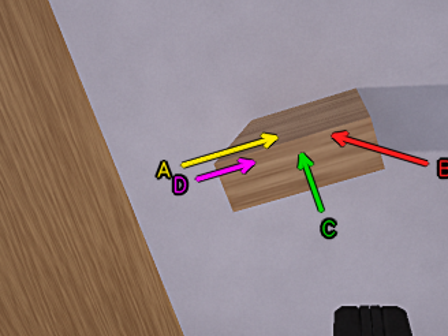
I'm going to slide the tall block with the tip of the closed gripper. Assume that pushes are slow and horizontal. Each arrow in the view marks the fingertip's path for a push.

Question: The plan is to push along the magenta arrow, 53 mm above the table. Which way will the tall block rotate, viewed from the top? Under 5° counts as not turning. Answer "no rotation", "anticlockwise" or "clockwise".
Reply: no rotation
